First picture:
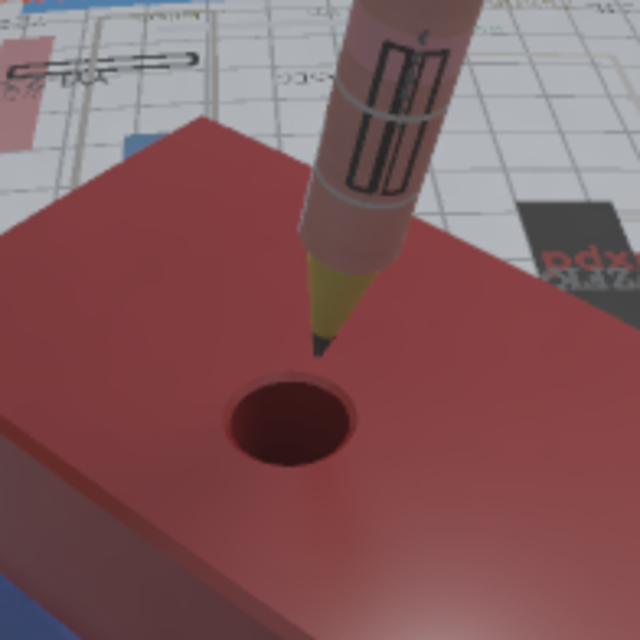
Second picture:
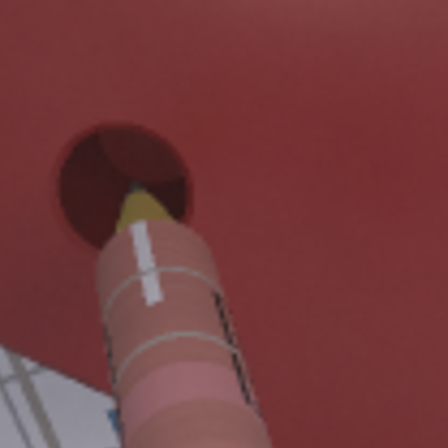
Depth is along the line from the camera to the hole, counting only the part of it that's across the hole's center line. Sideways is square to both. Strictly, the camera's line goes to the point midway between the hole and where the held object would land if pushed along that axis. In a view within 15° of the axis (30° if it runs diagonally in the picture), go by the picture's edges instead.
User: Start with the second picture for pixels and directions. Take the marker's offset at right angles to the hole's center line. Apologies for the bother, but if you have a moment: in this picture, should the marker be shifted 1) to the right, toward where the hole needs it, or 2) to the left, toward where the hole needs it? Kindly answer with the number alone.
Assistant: 2

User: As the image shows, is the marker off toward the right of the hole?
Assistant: Yes

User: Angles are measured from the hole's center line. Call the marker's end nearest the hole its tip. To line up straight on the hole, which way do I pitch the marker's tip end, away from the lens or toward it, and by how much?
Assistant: Away from the lens, 2°

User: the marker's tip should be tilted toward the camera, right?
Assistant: no

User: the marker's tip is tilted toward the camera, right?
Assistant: yes

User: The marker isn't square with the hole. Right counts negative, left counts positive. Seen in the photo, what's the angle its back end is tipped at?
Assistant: -13°

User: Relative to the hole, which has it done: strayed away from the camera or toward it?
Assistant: toward

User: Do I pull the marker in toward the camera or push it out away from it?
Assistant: Push it out away from the camera, 4 mm.
